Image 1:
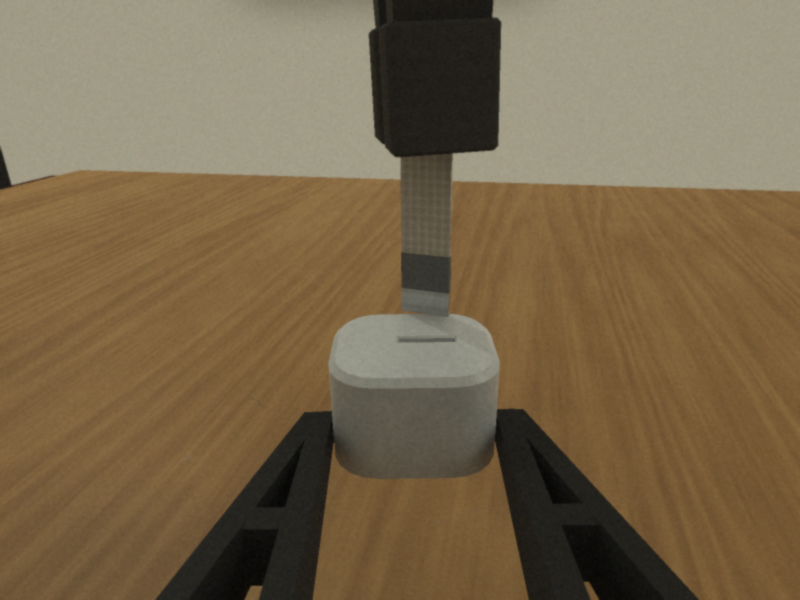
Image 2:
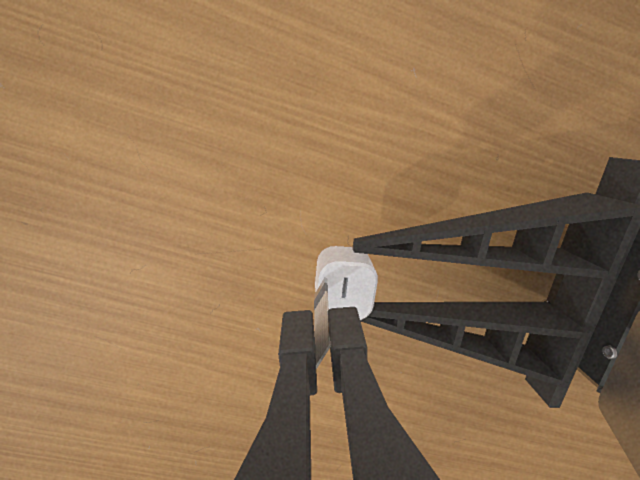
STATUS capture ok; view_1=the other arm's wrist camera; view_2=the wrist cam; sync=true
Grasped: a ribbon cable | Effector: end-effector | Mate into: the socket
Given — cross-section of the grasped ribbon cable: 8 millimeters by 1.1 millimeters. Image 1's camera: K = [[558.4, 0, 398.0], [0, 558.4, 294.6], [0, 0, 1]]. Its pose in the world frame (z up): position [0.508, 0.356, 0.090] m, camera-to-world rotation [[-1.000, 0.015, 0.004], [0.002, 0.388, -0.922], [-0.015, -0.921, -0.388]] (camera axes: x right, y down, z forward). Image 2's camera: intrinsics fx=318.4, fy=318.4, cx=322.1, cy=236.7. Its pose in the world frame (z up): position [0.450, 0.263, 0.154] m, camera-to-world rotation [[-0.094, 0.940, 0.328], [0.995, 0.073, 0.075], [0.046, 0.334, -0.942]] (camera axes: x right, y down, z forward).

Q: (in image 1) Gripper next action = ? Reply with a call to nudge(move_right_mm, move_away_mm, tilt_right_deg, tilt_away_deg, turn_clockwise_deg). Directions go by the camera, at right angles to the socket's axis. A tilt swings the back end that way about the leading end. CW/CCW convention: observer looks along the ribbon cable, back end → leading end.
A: nudge(0.2, -8.9, 0, -2, -22)
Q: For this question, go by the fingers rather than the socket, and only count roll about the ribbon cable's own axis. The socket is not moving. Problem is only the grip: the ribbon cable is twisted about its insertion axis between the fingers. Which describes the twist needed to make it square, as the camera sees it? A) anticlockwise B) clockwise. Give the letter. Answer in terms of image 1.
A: A
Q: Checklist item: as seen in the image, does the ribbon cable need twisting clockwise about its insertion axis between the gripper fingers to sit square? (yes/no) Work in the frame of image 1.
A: No
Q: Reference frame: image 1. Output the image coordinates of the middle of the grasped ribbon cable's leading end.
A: (425, 312)
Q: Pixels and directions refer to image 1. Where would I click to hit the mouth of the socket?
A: (426, 338)
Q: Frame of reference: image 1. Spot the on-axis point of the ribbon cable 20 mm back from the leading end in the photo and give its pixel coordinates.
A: (426, 190)
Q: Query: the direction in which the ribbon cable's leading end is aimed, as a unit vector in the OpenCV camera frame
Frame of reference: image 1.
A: [0.01, 0.93, 0.36]
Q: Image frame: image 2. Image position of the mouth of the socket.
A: (344, 288)
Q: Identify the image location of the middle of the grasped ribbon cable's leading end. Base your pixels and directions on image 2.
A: (320, 286)
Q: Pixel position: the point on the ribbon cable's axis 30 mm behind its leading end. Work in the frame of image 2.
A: (322, 339)
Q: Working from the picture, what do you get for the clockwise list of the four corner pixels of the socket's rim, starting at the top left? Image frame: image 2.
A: (344, 277), (348, 278), (345, 298), (341, 298)
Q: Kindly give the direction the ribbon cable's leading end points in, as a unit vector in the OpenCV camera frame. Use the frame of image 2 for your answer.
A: [-0.02, -0.33, 0.94]
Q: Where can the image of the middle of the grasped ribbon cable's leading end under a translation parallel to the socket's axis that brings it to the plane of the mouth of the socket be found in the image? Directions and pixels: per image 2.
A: (320, 286)
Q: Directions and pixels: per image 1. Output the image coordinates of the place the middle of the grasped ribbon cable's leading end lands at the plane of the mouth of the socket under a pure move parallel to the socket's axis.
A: (425, 313)
